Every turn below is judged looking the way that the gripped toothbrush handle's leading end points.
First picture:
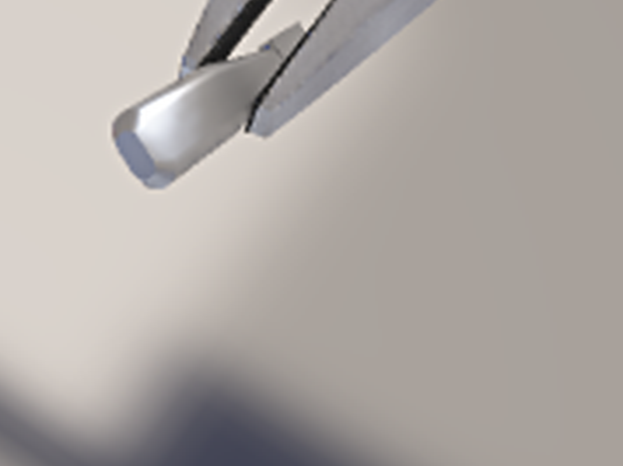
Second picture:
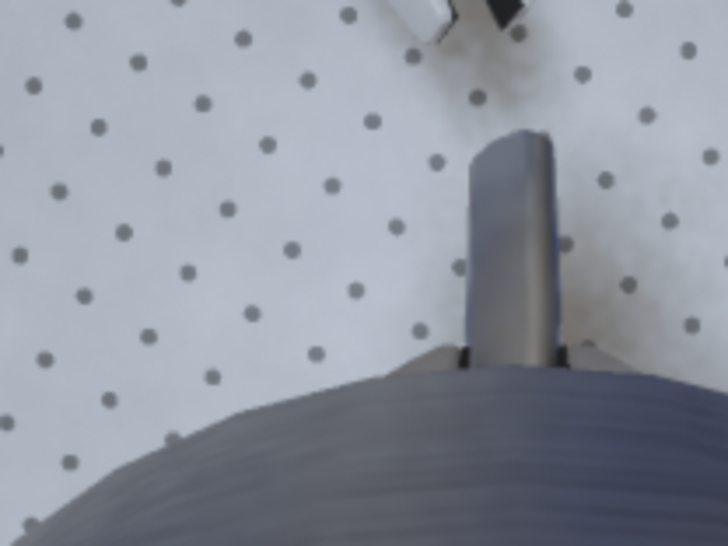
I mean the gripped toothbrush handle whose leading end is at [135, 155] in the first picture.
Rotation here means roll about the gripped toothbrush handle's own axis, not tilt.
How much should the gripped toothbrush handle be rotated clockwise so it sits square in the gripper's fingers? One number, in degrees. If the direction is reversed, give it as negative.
29
